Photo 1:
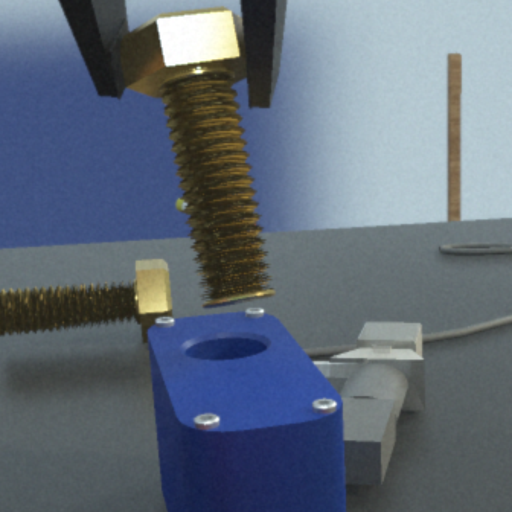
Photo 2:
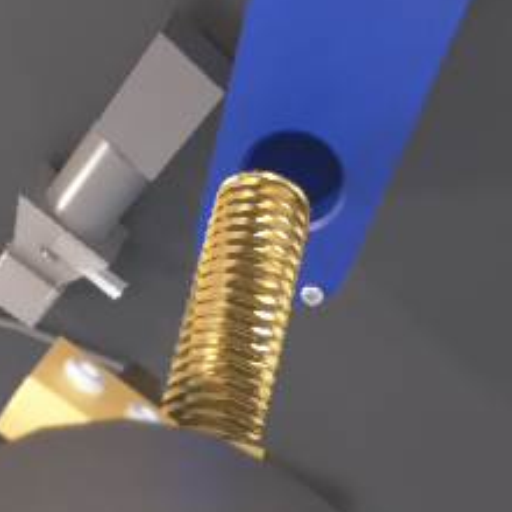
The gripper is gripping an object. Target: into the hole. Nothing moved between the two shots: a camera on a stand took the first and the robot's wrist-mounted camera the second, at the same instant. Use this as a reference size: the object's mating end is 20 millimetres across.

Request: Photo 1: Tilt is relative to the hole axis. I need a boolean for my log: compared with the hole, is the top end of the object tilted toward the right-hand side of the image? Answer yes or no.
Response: no
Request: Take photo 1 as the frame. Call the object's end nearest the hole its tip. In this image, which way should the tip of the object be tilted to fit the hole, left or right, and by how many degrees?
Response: Left, 7 degrees
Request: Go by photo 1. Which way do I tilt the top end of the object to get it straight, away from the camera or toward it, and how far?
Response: Toward the camera, 17 degrees
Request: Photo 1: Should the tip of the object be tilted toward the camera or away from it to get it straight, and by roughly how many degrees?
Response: Away from the camera, 17°
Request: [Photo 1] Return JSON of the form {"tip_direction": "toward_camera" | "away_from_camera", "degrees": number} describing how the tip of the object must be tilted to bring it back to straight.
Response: {"tip_direction": "away_from_camera", "degrees": 17}
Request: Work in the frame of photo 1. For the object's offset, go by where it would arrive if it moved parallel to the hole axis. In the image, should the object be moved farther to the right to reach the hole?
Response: No
